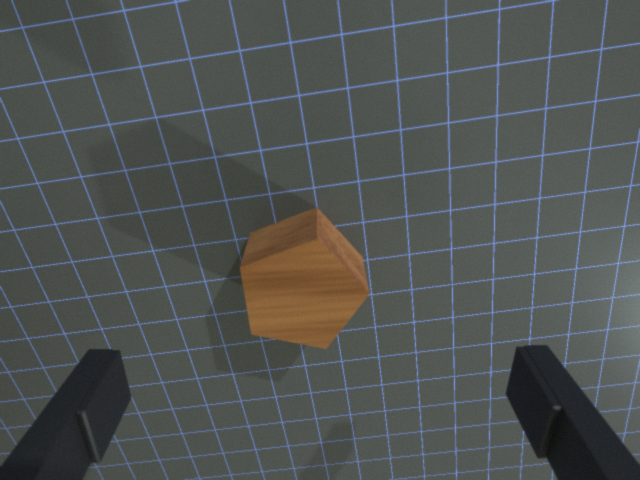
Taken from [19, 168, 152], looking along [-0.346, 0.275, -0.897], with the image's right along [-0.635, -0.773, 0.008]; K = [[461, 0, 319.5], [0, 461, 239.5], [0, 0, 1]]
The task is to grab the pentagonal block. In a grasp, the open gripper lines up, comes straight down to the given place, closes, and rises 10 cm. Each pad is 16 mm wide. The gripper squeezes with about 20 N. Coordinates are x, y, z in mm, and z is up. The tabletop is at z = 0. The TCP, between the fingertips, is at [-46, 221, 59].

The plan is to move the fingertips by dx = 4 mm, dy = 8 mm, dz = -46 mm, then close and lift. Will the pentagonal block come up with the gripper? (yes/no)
yes

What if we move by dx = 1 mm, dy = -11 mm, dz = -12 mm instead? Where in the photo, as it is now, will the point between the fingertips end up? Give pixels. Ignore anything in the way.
[347, 320]

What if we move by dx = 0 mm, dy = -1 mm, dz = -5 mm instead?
[320, 358]

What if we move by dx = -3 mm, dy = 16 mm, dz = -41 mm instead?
[287, 317]

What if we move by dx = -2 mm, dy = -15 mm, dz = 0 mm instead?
[369, 348]

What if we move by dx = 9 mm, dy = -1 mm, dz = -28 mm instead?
[302, 289]

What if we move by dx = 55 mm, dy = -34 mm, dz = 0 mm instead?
[275, 127]

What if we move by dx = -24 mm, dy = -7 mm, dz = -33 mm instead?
[378, 337]

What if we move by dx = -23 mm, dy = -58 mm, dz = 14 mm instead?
[592, 350]
